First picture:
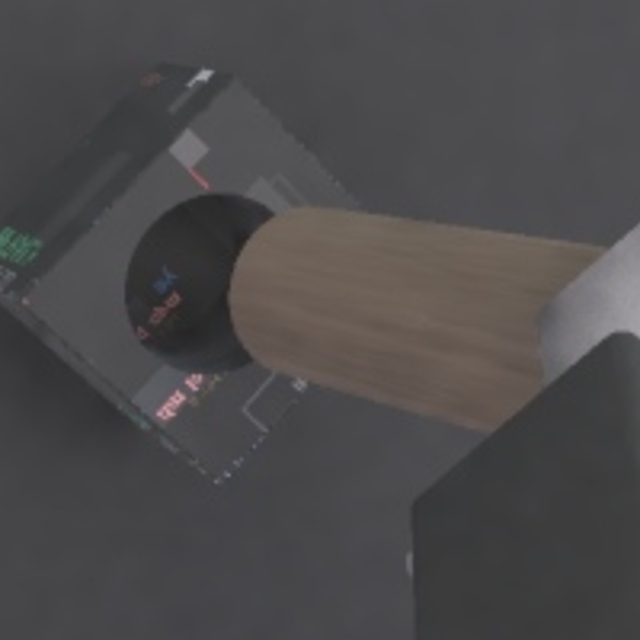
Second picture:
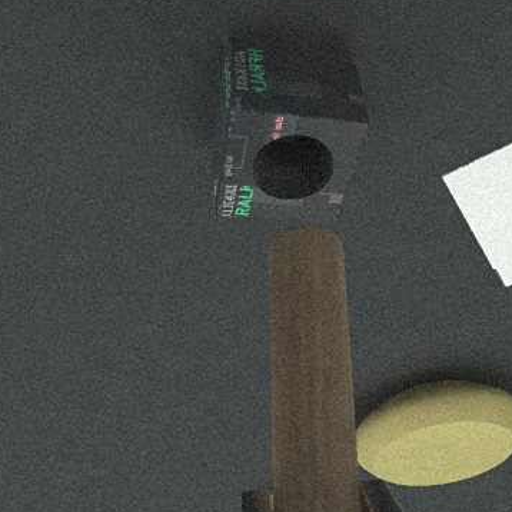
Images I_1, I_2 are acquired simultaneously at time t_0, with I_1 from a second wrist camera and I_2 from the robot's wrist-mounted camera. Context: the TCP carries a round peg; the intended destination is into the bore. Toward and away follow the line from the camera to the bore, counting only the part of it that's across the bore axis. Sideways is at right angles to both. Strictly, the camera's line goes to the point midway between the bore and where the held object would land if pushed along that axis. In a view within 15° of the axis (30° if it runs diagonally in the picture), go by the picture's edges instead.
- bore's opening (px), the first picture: (215, 284)
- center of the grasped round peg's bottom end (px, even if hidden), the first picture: (302, 289)
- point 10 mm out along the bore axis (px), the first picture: (240, 294)
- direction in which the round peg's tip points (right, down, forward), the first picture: [-0.64, -0.01, 0.77]
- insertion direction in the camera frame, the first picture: [-0.55, -0.05, 0.83]
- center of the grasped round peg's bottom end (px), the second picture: (306, 246)
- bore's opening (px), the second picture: (293, 168)
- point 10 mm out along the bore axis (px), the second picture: (296, 190)
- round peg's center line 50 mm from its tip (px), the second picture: (312, 394)
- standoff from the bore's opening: 30.2 mm
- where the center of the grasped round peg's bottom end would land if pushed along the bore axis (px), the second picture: (296, 177)
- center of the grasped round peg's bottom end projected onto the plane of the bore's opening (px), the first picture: (223, 257)
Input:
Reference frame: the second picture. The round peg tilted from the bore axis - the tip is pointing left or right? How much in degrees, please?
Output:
right, 4 degrees
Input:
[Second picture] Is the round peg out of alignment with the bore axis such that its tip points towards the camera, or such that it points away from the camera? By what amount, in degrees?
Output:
towards, 5 degrees
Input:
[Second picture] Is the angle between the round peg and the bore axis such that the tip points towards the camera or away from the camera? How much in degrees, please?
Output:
towards, 5 degrees
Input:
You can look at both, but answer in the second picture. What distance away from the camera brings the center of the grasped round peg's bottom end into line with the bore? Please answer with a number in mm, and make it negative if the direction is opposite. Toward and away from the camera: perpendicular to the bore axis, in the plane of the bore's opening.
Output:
-3.9
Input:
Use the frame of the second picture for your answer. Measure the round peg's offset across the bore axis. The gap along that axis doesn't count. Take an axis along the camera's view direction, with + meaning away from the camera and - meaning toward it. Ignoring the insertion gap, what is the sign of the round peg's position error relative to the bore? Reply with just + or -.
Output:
+
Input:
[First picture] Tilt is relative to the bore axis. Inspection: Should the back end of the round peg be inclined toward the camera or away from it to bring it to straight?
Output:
The back end should be inclined 5° toward the camera.
